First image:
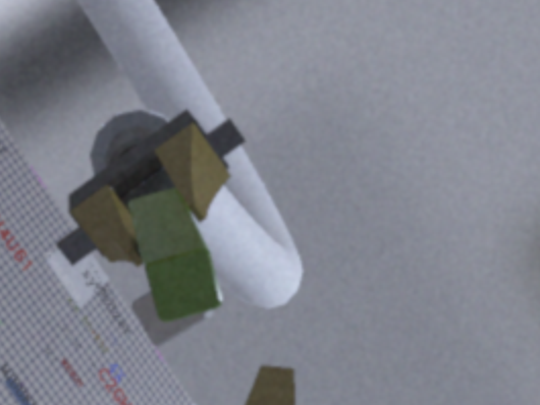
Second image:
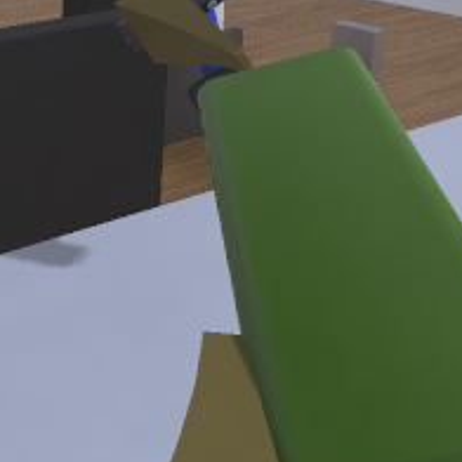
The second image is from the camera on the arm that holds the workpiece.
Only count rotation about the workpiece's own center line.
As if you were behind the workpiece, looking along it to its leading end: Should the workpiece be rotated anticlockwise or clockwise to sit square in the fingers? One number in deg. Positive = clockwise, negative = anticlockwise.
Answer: 21
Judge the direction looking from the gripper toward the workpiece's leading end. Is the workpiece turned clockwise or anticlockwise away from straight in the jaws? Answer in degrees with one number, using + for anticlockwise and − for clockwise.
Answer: 21
